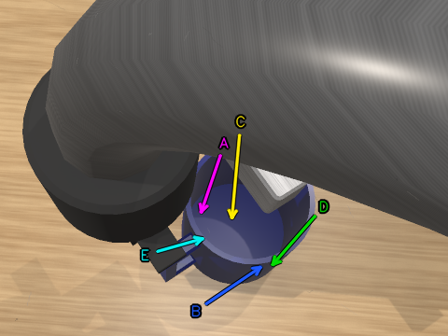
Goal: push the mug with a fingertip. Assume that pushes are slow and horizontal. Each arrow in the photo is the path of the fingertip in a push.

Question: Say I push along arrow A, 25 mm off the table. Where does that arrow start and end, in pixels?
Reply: From (220, 155) to (201, 212)

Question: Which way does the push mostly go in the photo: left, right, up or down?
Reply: down

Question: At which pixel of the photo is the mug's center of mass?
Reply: (233, 224)

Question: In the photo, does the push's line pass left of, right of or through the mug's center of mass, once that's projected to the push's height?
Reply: Left of it

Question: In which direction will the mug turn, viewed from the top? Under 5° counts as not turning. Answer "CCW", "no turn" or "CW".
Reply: CCW
